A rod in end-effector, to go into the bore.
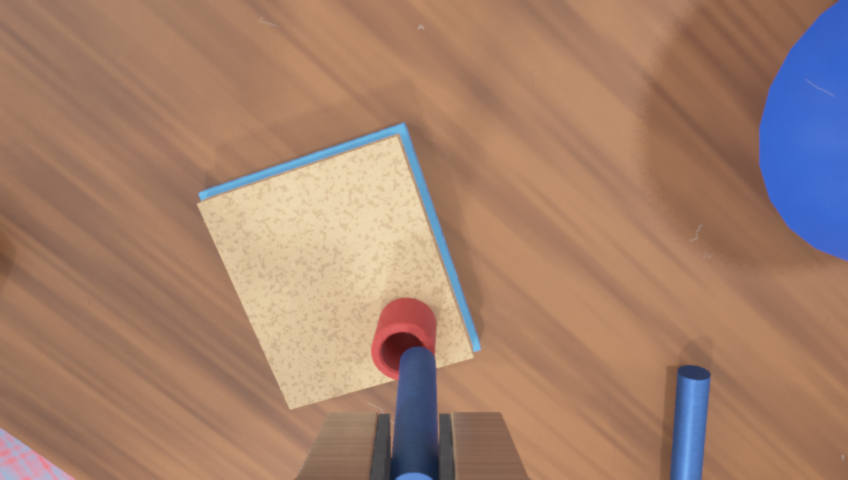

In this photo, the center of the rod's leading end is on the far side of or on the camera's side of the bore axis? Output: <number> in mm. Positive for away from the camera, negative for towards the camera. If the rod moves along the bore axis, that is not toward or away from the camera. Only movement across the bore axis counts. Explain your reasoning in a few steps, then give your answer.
Tip at (418, 363), bore at (402, 353)
Gap along the axis ≈ 2.2 mm
Pushed straight in, it lands at (418, 358)
Its miss has a component of 3.2 px away from the camera
Scale that way ≈ 4.08 px/mm
Offset = 3.2 / 4.08 = 0.8 mm
Answer: 0.8
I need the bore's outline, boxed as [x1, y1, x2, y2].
[380, 333, 424, 372]
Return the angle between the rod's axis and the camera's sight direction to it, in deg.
28
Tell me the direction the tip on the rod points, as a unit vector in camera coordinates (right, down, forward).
[0.00, -0.30, 0.96]
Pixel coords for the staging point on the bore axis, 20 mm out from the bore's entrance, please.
(395, 402)
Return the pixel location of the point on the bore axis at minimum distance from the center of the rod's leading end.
(402, 357)
